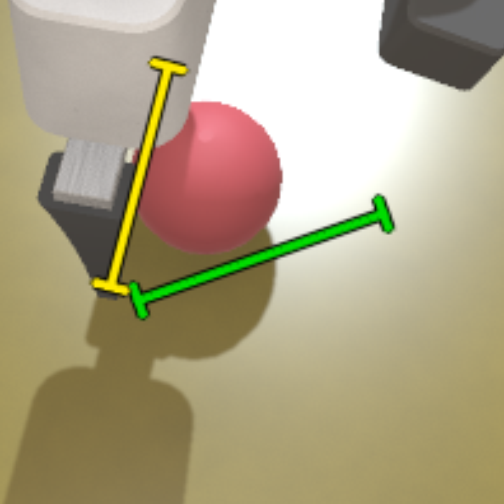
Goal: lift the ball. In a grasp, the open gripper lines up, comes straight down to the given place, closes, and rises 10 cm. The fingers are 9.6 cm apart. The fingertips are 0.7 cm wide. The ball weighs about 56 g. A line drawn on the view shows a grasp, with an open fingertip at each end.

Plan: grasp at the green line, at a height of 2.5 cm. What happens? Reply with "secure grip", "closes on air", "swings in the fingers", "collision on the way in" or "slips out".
closes on air
